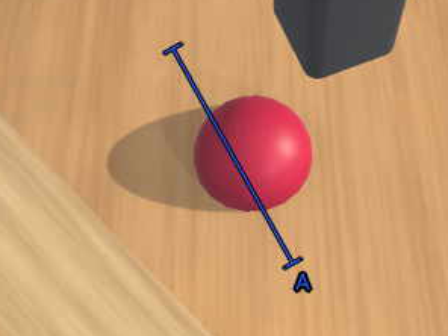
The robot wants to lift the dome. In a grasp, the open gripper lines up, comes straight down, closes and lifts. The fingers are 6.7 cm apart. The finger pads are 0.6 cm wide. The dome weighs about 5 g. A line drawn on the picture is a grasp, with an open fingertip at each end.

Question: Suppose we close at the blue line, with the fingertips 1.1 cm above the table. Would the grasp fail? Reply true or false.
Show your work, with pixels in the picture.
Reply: Open fingertips: (172, 48) and (292, 263)
Way in: clear.
The fingers overlap it by 0.4 cm from their tips.
They meet a corner or a slope.
That's too steep for friction to hold.
Answer: true
